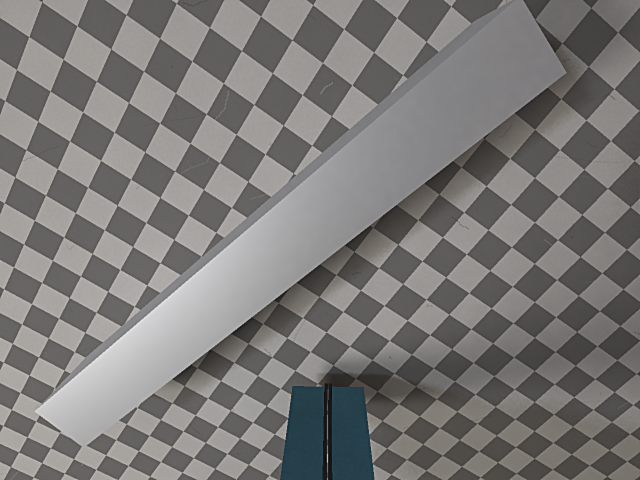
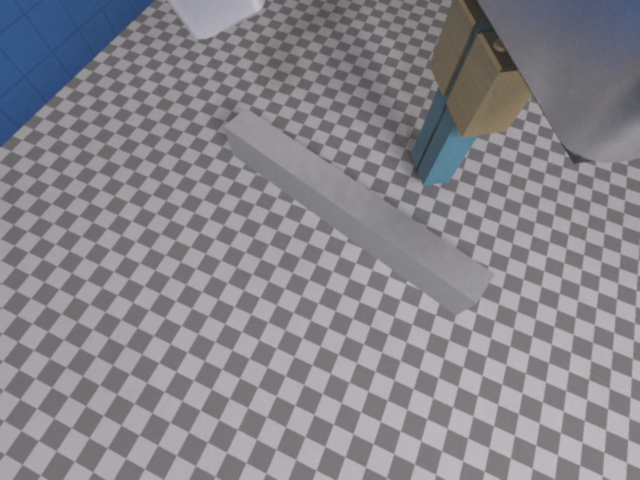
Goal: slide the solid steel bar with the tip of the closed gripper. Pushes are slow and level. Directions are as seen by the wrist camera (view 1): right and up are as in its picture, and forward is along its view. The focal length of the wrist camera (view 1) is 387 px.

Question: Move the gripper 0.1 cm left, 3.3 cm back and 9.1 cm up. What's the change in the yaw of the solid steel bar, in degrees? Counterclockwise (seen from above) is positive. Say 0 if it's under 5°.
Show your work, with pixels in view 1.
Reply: The push goes from [327, 402] to [325, 108].
In view 1, it goes mostly up.
The center of mass is at [261, 253]. Projected to the push's height, it's at [264, 246].
The push's line passes right of the center of mass.
Pushing up, right of the center of mass, turns it counterclockwise.
Answer: 22
